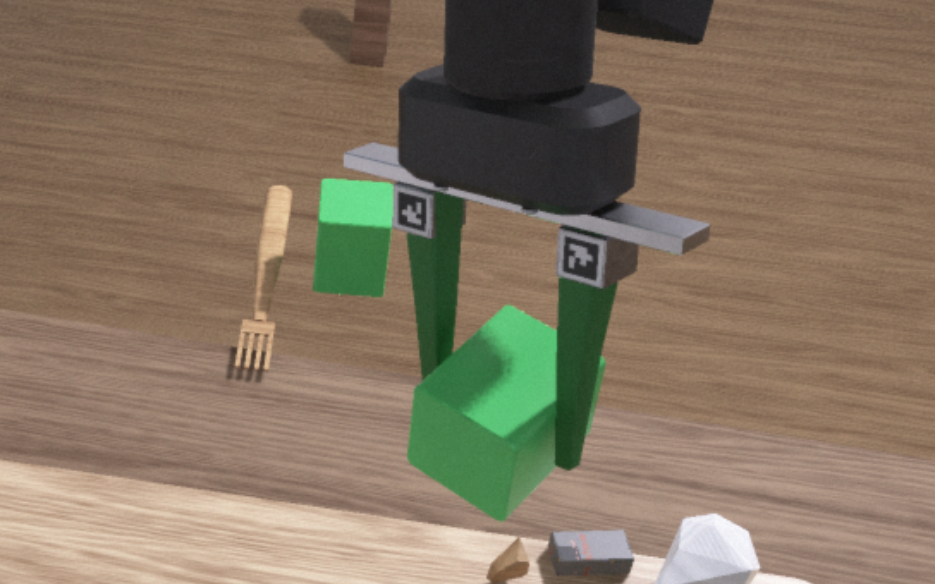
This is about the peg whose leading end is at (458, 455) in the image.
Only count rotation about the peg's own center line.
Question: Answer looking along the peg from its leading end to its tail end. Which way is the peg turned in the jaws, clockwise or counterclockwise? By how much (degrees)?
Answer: Clockwise, 15 deg
